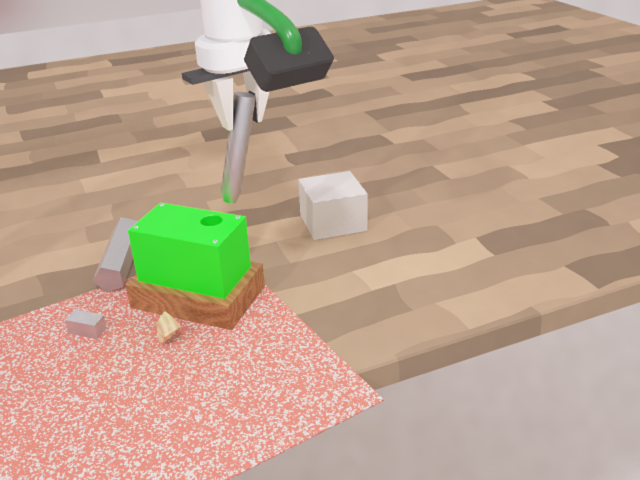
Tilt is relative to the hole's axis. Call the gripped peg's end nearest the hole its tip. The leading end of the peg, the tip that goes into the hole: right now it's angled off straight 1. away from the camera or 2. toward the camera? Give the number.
2
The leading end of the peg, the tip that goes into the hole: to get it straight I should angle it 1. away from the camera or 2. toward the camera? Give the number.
1
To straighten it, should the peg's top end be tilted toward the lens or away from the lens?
Toward the lens, 5 degrees.
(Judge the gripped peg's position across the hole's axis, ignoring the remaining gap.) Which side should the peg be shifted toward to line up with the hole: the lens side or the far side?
the lens side
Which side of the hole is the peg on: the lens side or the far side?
the far side
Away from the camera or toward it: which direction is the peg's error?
Away from the camera.
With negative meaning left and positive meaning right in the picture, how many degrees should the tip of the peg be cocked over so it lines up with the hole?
14°
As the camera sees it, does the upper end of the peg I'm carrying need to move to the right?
No
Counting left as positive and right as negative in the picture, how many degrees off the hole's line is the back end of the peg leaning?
-14°
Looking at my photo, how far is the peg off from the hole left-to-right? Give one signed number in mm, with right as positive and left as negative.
+18.7 mm
